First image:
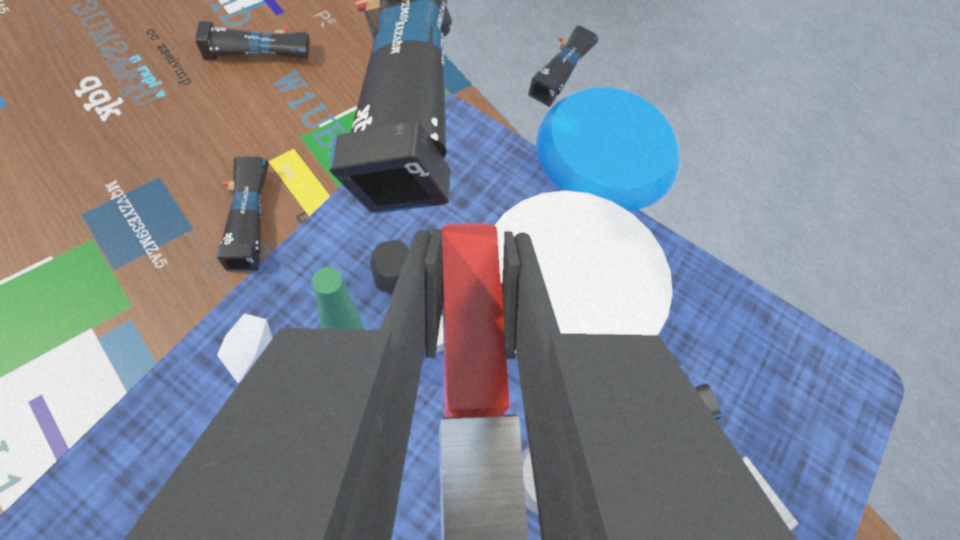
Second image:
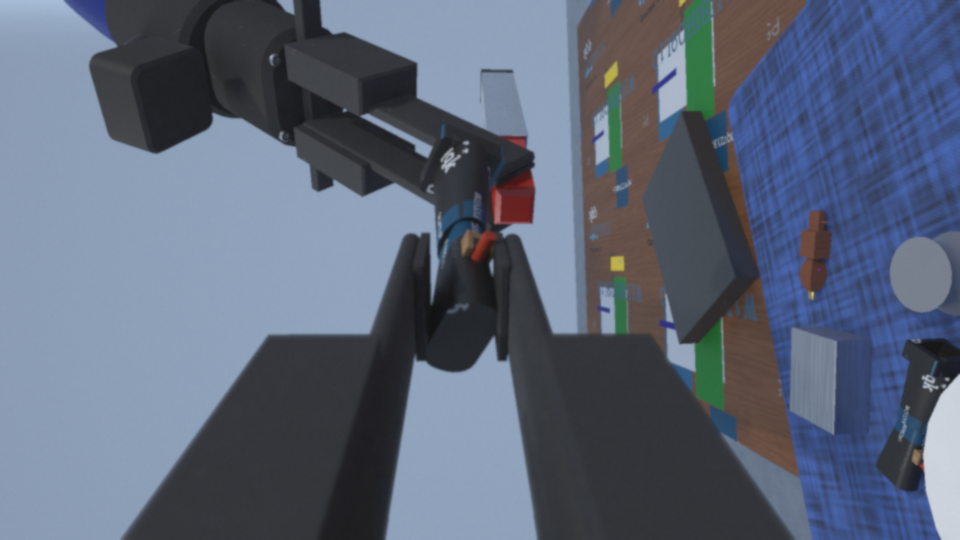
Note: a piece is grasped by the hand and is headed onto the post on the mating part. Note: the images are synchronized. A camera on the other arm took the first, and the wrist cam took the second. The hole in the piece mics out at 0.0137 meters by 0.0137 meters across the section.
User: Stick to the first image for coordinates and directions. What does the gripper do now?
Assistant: Tilt the piece's tail end 5 degrees to the left, pivoting on its leading end. Roll it 23 degrees anticlockwise, as seen from its tail end. Move the piece 17.8 mm to the right and 18.8 mm further from the camera. Then push it straight on.
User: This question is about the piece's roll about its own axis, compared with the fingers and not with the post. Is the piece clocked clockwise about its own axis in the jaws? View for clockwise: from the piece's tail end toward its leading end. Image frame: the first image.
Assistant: yes
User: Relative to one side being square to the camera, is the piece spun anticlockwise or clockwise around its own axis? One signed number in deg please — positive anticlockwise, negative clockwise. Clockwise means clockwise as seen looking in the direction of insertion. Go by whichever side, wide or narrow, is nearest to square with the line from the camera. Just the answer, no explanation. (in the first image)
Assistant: -30
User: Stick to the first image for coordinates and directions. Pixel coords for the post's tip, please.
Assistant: (467, 232)
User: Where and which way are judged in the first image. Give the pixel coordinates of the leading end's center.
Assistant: (391, 187)
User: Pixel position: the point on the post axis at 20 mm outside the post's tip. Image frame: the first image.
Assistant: (464, 165)
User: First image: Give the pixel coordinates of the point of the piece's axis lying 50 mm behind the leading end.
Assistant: (410, 19)
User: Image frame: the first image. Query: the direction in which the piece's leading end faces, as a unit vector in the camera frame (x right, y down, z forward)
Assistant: [-0.04, 0.92, -0.39]
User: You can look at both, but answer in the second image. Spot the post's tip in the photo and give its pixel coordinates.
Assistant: (515, 209)
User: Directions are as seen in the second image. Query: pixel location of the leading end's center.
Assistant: (461, 161)
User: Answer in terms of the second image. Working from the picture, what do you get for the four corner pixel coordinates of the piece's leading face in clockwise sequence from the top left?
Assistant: (443, 121), (504, 146), (477, 197), (419, 175)
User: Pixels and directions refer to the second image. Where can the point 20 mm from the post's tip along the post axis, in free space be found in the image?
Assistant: (519, 240)
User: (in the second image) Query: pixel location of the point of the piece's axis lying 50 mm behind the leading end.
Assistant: (461, 260)
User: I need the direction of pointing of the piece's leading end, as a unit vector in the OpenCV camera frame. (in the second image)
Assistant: [-0.03, -0.65, 0.76]
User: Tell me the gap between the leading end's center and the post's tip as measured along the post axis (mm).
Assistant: 2.0 mm
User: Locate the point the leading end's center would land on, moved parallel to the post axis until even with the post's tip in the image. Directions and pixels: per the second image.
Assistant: (461, 158)
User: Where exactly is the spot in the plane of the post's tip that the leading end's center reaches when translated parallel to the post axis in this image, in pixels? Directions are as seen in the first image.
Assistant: (391, 195)
